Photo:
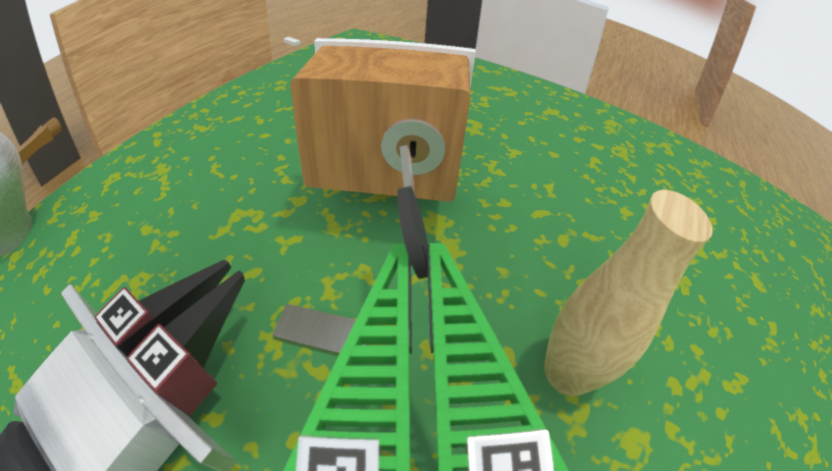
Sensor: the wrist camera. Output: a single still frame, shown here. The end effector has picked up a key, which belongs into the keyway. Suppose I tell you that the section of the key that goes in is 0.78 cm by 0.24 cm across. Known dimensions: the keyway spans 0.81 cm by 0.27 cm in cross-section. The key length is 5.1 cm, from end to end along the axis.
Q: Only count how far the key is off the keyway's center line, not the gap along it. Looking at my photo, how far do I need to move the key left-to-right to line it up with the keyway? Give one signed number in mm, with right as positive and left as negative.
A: +2.7 mm

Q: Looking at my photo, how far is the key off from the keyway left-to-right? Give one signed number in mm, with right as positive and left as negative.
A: -2.7 mm

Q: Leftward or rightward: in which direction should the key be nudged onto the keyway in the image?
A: Rightward

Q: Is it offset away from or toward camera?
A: Toward

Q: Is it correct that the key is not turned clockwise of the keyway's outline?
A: Yes

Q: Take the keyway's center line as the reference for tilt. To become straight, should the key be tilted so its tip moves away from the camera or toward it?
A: It should be tilted so its tip moves away from the camera.

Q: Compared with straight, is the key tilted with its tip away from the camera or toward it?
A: It's tilted with its tip toward the camera.

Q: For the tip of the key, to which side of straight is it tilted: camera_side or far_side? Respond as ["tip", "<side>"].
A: ["tip", "camera_side"]

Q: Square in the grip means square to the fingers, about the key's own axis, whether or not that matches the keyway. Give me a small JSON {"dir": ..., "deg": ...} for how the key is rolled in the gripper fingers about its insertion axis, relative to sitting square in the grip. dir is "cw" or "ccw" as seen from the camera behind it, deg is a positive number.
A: {"dir": "ccw", "deg": 12}

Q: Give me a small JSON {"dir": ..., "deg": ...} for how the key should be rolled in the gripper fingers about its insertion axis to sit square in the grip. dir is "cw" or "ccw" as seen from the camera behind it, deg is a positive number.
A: {"dir": "cw", "deg": 12}

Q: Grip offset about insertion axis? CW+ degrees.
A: -12°

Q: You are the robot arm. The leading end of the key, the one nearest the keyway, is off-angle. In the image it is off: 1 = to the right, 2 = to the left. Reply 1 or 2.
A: 2
